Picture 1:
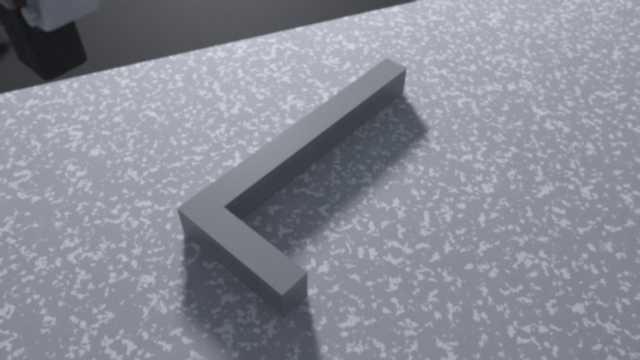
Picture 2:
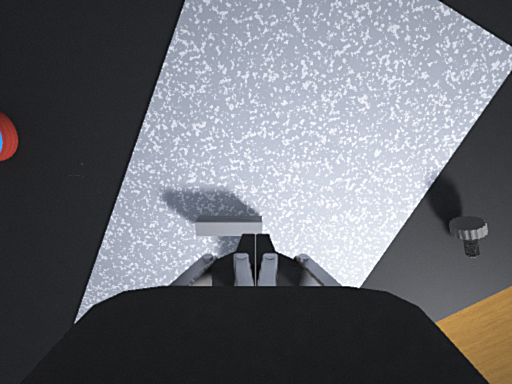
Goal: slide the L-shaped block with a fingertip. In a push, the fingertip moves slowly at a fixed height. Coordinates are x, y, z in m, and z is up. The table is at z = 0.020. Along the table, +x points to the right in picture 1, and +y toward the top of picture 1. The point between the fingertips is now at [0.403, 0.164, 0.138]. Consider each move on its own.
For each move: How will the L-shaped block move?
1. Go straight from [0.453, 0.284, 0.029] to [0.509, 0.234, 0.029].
It slides, and turns clockwise by about 35° (seen from above).
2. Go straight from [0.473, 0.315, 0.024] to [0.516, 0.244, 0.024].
It slides, and turns clockwise by about 35° (seen from above).
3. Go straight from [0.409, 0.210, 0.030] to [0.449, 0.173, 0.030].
It slides, and turns counterclockwise by about 25° (seen from above).
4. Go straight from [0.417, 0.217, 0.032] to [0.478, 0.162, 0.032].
It slides, and turns counterclockwise by about 40° (seen from above).
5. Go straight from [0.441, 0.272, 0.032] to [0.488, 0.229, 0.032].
It slides, and turns clockwise by about 25° (seen from above).
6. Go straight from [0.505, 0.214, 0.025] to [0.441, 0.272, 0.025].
It slides, and turns counterclockwise by about 40° (seen from above).
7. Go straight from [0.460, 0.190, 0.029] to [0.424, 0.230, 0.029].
It slides, and turns clockwise by about 30° (seen from above).
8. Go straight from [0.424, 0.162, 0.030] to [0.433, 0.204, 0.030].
It slides, and turns clockwise by about 5° (seen from above).
